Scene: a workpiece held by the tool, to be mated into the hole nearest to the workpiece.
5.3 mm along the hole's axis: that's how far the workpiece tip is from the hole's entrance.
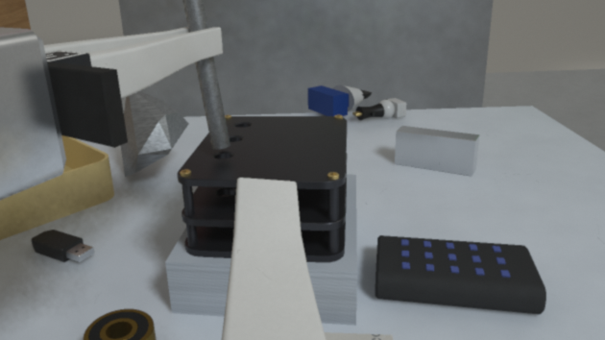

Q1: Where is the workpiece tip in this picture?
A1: (221, 146)
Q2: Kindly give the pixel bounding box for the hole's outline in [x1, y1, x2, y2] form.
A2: [214, 151, 232, 158]
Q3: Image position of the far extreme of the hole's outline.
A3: (223, 151)
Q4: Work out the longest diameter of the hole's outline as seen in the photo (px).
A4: 19
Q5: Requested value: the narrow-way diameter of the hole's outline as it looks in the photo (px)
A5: 6
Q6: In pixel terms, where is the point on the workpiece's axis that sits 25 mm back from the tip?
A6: (212, 100)
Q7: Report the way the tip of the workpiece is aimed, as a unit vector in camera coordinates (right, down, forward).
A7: [0.16, 0.95, 0.28]
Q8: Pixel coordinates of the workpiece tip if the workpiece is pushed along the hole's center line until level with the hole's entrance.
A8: (221, 156)
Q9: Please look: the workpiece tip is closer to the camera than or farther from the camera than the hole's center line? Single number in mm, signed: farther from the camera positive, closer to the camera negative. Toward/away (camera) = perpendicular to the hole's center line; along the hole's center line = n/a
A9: -1
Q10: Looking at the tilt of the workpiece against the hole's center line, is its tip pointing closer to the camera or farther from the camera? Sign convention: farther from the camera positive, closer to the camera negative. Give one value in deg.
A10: -5
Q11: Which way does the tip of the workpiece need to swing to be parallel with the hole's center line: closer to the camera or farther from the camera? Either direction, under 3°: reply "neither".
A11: farther
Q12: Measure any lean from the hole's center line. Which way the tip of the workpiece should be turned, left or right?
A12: It should be turned to the left.
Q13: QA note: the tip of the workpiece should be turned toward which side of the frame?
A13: Left
